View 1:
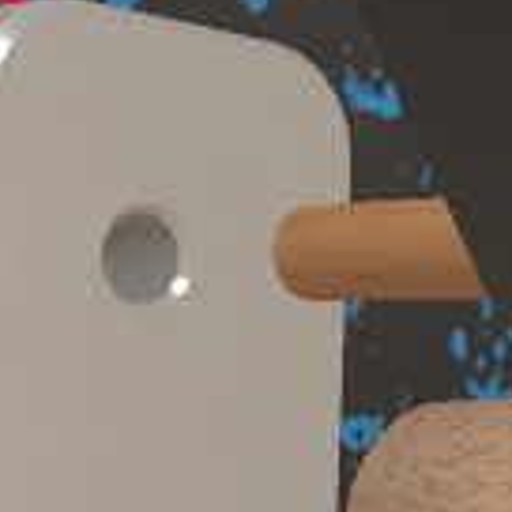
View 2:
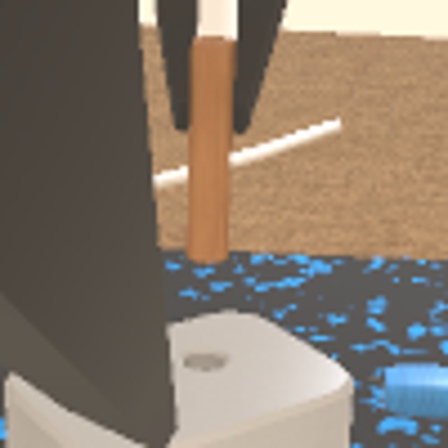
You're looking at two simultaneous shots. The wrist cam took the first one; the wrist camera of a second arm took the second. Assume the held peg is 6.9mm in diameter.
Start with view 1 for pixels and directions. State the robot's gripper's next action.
It's lined up and straight, so slide it straight in.
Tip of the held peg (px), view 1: (310, 253)
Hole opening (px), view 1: (148, 258)
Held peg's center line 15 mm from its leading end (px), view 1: (455, 248)
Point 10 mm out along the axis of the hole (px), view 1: (227, 255)
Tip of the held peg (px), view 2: (207, 254)
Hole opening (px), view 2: (204, 359)
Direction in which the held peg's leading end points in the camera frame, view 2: [-0.05, 0.94, 0.34]
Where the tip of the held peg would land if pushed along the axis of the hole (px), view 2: (204, 359)
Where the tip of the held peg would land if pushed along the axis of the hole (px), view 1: (149, 258)
